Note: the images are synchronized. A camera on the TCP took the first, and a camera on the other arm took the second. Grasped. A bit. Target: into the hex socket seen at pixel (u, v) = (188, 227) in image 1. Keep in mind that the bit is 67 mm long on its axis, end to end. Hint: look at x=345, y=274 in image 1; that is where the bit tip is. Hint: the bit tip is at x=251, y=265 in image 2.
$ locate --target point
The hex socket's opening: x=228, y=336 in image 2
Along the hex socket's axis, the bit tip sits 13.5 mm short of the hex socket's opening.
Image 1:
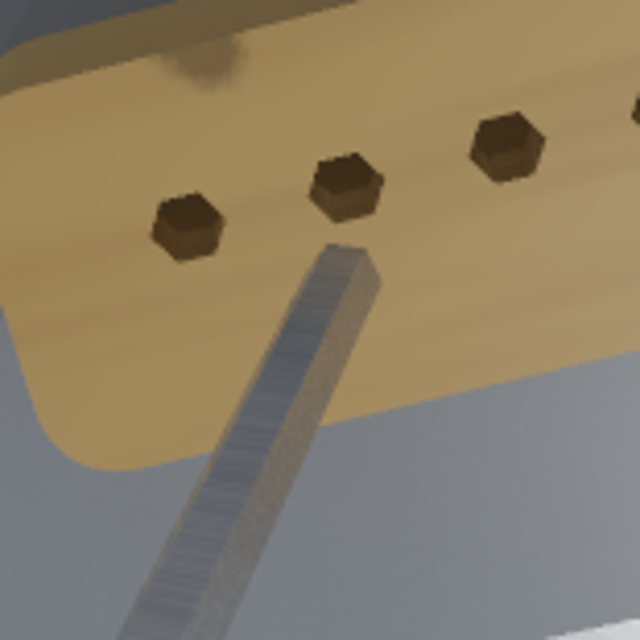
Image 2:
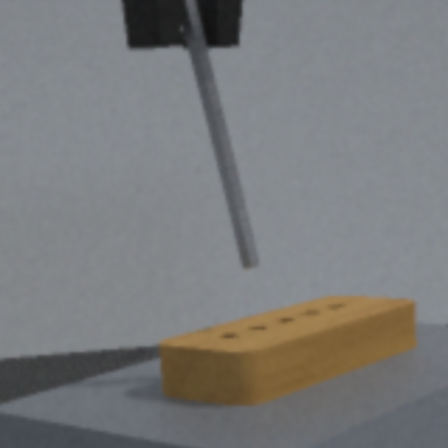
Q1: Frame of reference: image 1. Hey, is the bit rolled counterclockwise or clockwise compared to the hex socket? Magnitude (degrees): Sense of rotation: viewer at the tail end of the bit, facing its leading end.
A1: 17° clockwise
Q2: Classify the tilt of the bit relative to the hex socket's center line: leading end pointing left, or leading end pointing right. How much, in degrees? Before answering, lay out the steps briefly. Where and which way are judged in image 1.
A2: Leading end at x=345, y=274
30 mm back along its center line: x=202, y=571
If it were straight, that would be at x=379, y=545
The difference has a component of 177.2 px left
At about 23.75 px/mm, that's 177.2 / 23.75 = 7.5 mm
Its tail end leans asin(7.5 / 30) = 14° that way, so its leading end points right
Final answer: 14° right
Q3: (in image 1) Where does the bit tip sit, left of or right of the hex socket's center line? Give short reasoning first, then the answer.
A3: Leading end at x=345, y=274, hex socket at x=188, y=227
Gap along the axis ≈ 13.5 mm
Pushed straight in, it lands at x=334, y=188
Its miss has a component of 147.8 px right
Scale that way ≈ 16.71 px/mm
Offset = 147.8 / 16.71 = 8.8 mm
Final answer: right
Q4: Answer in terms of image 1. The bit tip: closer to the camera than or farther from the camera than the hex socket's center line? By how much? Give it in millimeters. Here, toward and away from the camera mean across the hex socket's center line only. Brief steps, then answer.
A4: Image 1: leading end at x=345, y=274, hex socket at x=188, y=227
Image 2: leading end at x=251, y=265, hex socket at x=228, y=336
Let g be the gap along the axis, d the offset away from image 1's camera, and s the offset to the right in image 1
s ≈ 8.8 mm
In image 1 it looks 2.1 mm out along the axis: 0.36 g + 0.93 d - 0.08 s = 2.1
In image 2 it looks 14.6 mm out along the axis: 0.98 g - 0.15 d + 0.11 s = 14.6
Solving: g = 13.6 mm, d = -2.2 mm
Final answer: 2.2 mm closer
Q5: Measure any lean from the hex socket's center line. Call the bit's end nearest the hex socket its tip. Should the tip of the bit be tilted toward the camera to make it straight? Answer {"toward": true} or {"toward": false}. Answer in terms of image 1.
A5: {"toward": false}
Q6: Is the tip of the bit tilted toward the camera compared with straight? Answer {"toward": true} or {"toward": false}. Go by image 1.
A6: {"toward": true}
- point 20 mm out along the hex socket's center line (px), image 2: x=221, y=239
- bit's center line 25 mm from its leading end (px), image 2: x=223, y=152
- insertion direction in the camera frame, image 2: [0.07, 0.96, 0.28]
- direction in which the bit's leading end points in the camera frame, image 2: [0.24, 0.86, 0.45]
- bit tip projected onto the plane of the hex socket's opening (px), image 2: x=255, y=328
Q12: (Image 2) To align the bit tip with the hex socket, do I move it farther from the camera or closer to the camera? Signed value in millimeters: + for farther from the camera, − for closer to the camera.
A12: -7.1
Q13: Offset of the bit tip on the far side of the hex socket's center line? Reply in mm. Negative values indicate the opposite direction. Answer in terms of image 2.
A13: 7.1
